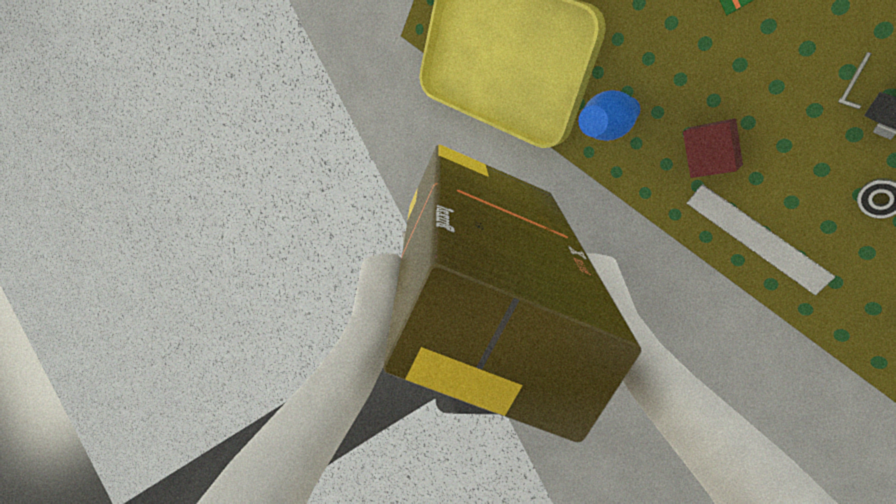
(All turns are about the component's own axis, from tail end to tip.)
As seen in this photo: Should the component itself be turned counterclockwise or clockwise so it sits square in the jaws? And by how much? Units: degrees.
24° counterclockwise
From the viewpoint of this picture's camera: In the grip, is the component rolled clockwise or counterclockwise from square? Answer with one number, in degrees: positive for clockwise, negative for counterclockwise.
+24
